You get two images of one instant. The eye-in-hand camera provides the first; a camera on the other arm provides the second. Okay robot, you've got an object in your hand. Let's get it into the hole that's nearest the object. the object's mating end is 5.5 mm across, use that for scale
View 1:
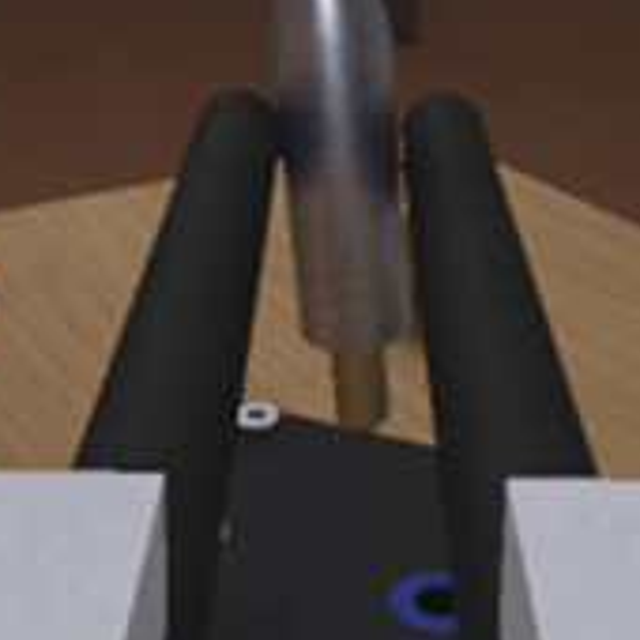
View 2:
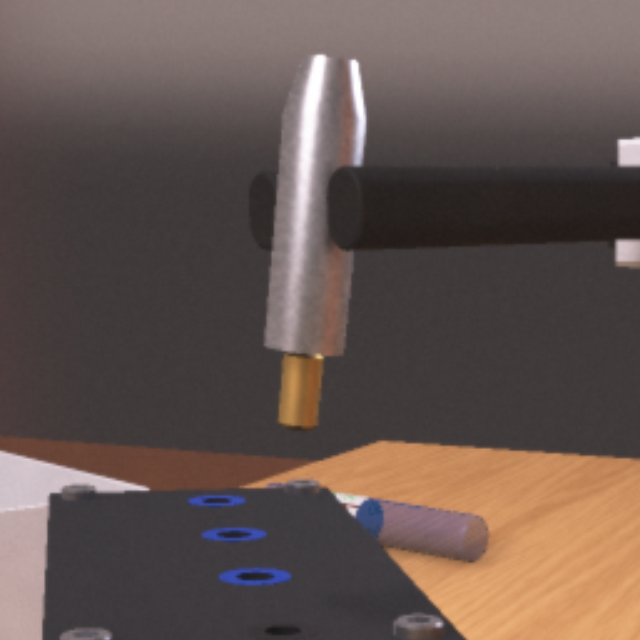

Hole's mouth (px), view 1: (440, 600)
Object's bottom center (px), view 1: (363, 421)
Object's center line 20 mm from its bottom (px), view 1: (348, 241)
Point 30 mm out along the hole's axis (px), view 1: (444, 342)
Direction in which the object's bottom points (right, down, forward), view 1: [0.08, 0.93, 0.35]
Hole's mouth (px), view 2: (255, 576)
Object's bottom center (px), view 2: (297, 428)
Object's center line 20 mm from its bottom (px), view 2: (310, 282)
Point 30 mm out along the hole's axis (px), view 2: (250, 370)
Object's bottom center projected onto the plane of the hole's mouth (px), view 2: (299, 584)
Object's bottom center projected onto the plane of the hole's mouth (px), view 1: (364, 615)
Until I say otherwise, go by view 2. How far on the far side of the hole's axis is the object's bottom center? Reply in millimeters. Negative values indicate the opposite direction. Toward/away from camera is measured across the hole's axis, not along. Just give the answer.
-6
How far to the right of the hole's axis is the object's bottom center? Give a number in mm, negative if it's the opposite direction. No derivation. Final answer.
6
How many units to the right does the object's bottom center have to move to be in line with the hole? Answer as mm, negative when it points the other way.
-6
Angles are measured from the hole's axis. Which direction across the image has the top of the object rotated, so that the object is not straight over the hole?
Right
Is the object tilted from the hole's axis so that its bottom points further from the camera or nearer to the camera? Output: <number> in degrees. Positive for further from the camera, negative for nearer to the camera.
1
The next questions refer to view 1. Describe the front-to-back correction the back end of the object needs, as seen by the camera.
Leaning away from the camera
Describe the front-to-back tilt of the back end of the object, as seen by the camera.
Leaning toward the camera
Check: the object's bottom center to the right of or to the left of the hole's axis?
Left
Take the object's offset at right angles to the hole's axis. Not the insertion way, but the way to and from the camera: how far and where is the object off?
3 mm too close to the camera
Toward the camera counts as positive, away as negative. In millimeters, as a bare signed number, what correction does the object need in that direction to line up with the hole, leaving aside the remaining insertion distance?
-3
